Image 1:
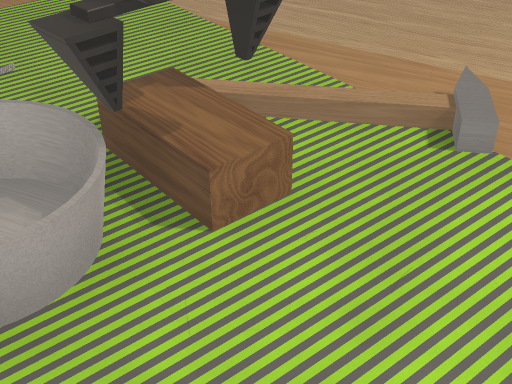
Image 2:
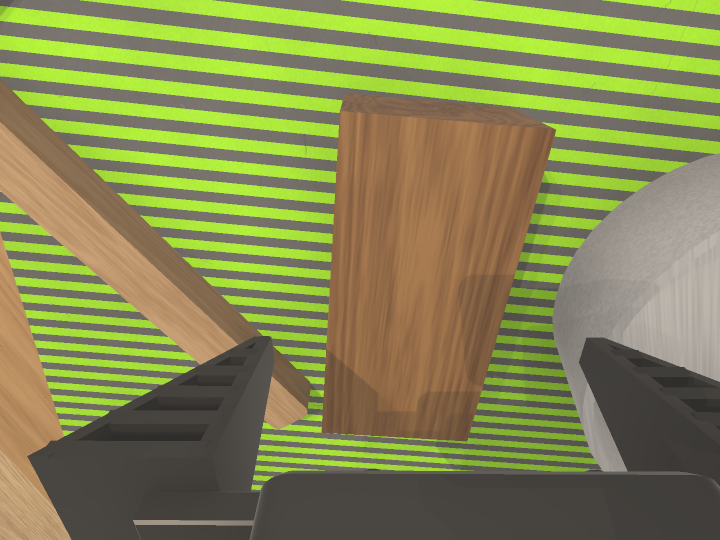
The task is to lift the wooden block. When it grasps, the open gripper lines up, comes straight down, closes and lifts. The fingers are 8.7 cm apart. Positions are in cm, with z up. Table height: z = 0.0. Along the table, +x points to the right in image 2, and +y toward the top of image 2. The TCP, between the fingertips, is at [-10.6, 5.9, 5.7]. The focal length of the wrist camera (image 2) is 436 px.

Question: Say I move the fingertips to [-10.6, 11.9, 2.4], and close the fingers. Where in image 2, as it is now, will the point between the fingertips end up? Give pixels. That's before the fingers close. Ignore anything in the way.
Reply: [426, 106]

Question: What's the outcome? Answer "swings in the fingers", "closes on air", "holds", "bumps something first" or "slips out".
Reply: holds

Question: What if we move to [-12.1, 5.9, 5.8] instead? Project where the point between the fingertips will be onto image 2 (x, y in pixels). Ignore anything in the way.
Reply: [372, 349]

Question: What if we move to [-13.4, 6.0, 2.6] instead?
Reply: [333, 290]

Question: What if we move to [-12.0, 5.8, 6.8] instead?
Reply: [380, 377]

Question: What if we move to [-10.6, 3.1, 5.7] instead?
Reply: [420, 422]
